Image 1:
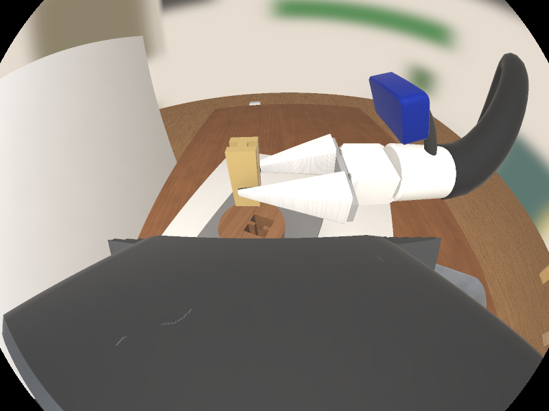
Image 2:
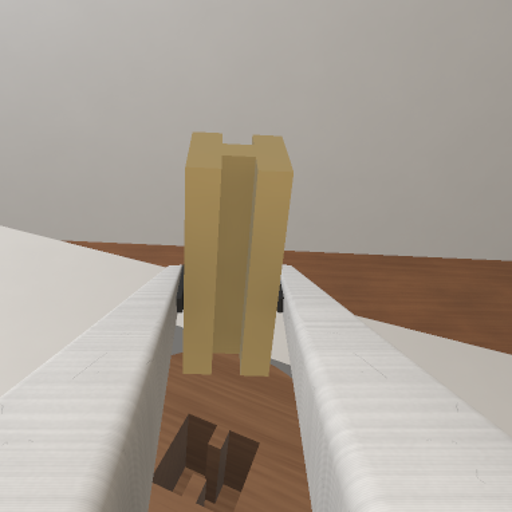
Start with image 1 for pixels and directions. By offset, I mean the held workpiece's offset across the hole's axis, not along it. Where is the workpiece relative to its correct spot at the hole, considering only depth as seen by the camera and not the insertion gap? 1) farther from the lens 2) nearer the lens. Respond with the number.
1

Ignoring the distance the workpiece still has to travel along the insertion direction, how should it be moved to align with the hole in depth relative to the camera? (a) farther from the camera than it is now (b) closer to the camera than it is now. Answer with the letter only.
b

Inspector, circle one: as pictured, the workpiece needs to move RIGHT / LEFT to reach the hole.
Right

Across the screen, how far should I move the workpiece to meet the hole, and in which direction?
6.4 mm to the right

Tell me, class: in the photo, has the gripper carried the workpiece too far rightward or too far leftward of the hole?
It has carried it too far leftward.

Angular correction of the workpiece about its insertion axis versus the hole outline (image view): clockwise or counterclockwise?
clockwise

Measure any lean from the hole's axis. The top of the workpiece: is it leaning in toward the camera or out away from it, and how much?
In toward the camera, 2 degrees

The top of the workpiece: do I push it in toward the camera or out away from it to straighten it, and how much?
Out away from the camera, 2 degrees

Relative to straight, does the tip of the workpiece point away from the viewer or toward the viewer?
away
